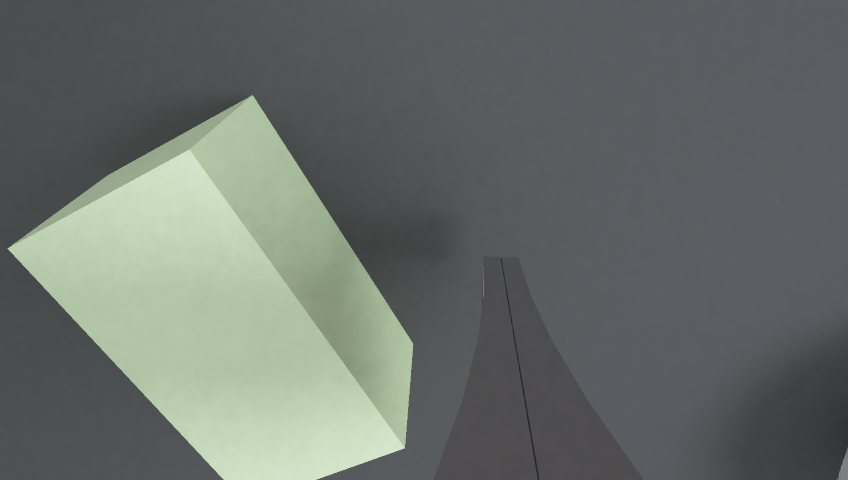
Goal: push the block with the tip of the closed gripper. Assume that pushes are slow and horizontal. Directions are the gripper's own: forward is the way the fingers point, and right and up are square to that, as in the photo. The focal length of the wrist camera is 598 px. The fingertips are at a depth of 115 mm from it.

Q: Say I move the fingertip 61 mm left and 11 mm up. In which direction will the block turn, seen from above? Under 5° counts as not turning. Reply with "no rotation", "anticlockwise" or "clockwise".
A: anticlockwise

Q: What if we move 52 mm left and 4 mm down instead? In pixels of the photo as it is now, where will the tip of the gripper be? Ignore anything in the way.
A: (236, 303)

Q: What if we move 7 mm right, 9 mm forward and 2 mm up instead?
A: (529, 252)

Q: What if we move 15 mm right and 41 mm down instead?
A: (556, 443)

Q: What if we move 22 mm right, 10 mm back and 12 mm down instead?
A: (618, 372)
